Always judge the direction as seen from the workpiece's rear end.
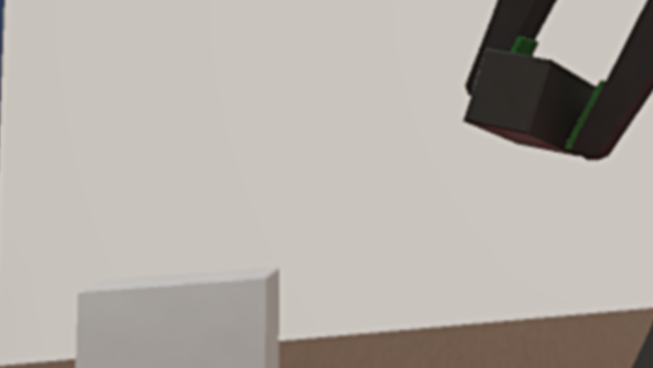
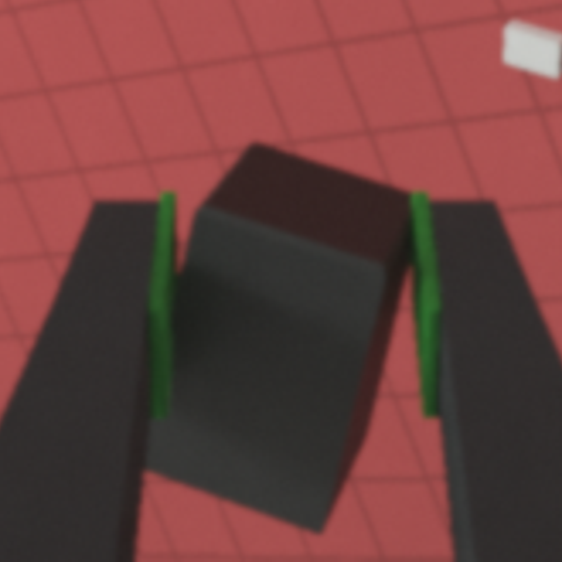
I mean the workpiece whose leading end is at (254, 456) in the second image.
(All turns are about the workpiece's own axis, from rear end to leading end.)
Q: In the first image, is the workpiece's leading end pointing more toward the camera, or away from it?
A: Toward
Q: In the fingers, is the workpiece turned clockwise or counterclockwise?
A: Clockwise
